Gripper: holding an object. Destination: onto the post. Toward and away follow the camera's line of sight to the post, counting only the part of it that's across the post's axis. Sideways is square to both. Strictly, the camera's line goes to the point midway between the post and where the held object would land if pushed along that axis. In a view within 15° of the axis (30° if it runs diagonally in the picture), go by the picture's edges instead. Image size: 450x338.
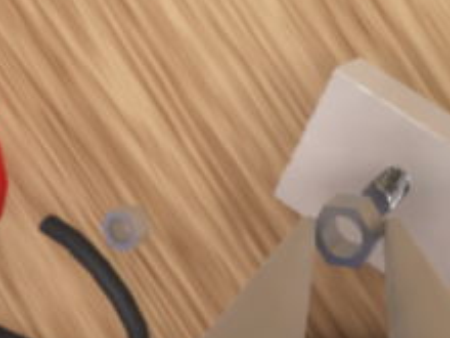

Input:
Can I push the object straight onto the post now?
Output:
Yes. It's lined up and straight, so slide it straight on.
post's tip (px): (375, 202)
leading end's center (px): (355, 223)
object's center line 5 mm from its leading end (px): (345, 233)
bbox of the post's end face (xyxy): [359, 186, 390, 218]
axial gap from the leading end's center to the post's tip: 11.1 mm
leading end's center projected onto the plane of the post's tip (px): (375, 203)
